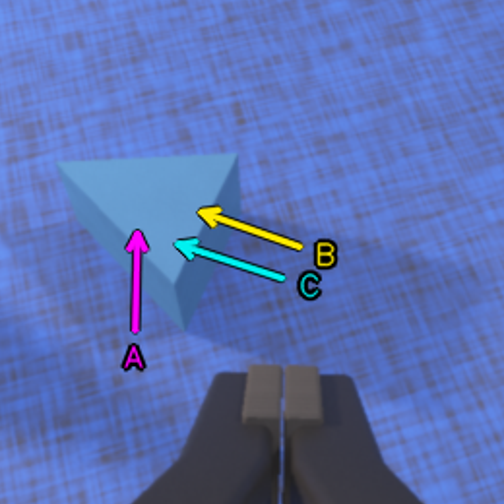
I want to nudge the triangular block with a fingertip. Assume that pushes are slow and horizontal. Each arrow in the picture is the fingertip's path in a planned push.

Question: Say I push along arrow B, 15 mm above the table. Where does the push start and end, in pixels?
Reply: From (299, 246) to (201, 212)

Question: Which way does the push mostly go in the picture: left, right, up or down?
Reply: left

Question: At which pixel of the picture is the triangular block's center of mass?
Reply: (162, 226)

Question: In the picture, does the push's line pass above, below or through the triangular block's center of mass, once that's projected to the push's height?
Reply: Above it

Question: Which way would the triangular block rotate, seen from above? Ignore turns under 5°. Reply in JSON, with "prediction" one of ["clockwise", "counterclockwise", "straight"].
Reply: {"prediction": "counterclockwise"}
